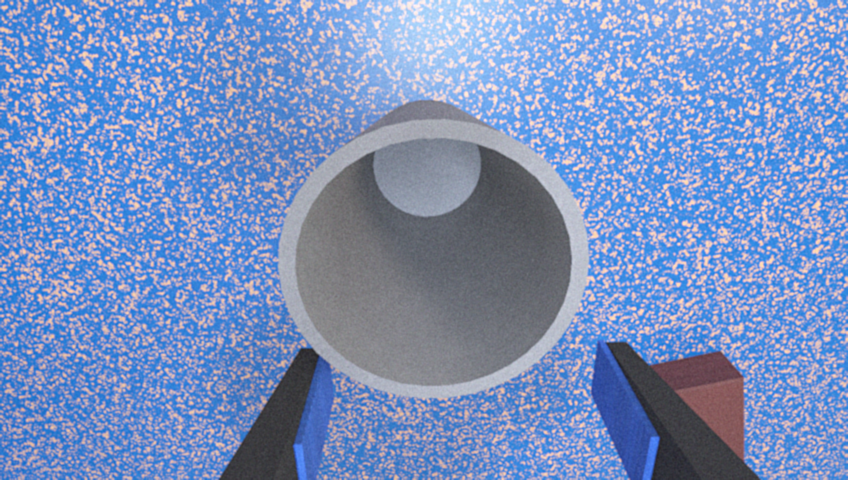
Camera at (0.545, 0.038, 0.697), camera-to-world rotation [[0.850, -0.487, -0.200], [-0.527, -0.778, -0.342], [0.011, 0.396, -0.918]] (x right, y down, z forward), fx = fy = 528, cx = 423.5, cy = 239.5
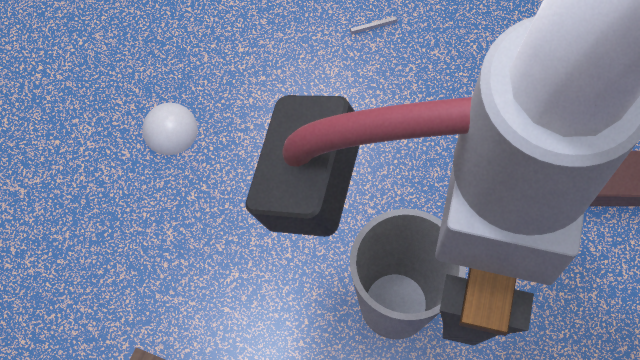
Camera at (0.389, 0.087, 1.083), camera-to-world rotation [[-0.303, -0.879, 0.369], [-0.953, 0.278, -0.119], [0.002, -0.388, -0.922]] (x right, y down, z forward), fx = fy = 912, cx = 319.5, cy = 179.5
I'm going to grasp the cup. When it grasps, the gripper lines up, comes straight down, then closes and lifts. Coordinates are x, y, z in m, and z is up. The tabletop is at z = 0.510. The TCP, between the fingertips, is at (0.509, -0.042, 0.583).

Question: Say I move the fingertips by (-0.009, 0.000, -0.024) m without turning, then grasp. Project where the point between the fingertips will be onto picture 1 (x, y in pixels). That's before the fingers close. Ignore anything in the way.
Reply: (430, 333)

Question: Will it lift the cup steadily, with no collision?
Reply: No

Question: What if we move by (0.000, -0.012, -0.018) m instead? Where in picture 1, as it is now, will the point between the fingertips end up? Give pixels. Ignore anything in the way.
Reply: (477, 359)

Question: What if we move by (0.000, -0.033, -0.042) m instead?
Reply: (500, 361)

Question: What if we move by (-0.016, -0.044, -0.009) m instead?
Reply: (485, 472)

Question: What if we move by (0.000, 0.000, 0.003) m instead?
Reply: (463, 377)

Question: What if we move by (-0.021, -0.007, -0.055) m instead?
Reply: (411, 313)

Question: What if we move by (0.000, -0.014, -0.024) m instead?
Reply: (479, 353)
